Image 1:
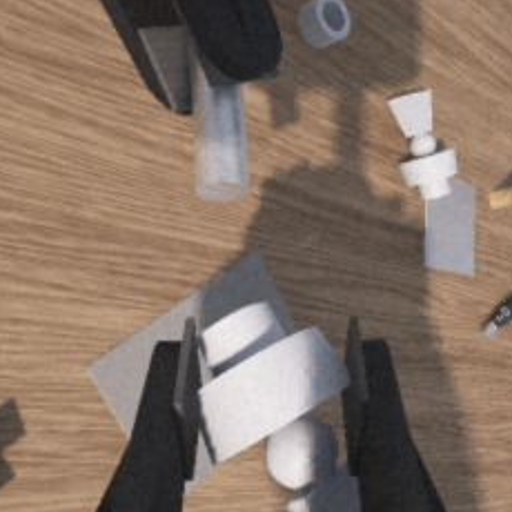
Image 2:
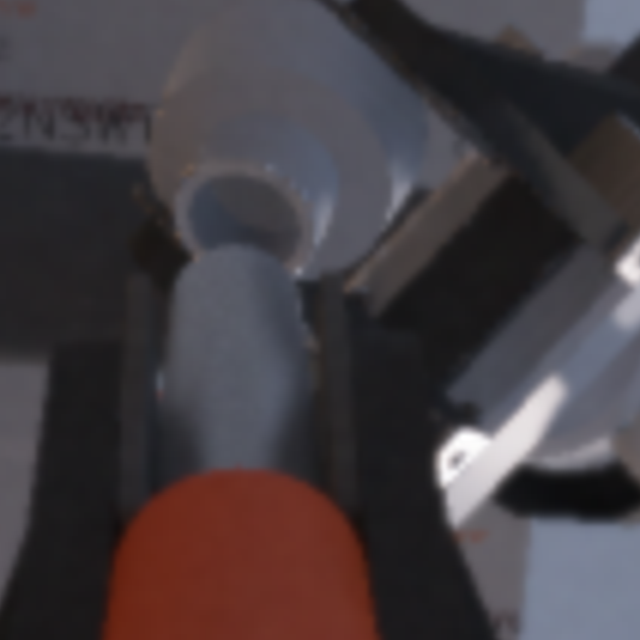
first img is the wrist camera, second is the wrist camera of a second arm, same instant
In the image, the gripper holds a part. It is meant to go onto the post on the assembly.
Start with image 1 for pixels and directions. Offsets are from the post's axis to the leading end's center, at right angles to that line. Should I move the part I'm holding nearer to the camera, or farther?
I should move it farther.
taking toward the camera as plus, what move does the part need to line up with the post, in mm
-1.5 mm
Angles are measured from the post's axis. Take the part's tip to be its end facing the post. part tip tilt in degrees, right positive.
-24
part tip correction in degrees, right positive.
24
